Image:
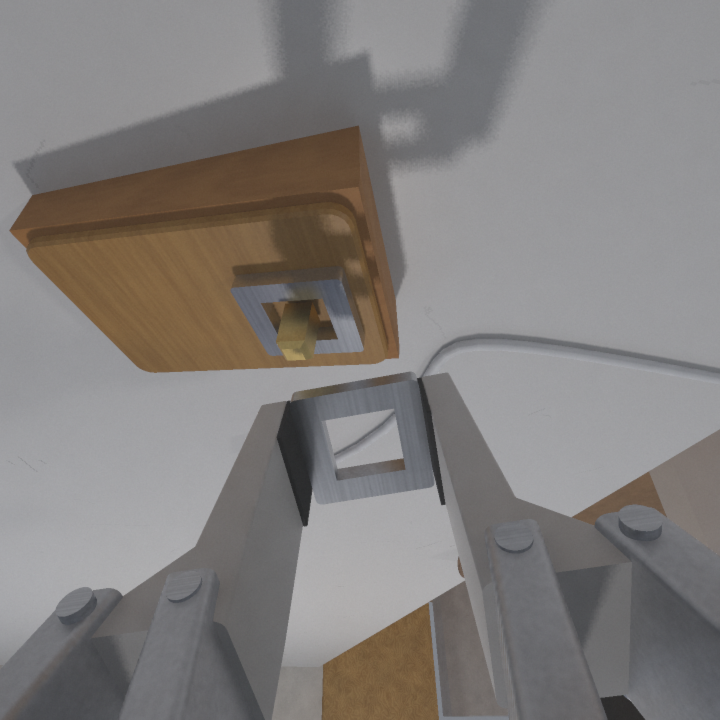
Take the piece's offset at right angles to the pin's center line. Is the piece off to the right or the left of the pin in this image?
The right
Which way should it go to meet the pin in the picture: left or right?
Left
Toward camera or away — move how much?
3 mm toward the camera.
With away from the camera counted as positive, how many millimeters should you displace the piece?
-3 mm
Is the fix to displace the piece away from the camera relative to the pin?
No
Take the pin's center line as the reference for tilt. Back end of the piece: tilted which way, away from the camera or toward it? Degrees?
Toward the camera, 33°
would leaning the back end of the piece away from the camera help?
yes
